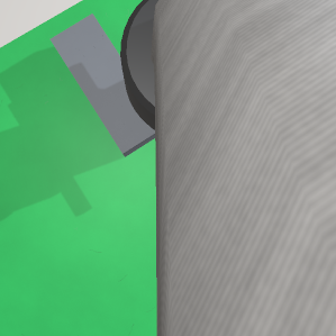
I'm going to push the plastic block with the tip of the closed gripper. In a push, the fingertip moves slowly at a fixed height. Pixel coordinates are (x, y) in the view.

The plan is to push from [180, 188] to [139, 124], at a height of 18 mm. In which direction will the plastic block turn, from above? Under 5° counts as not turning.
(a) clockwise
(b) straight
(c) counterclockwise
b
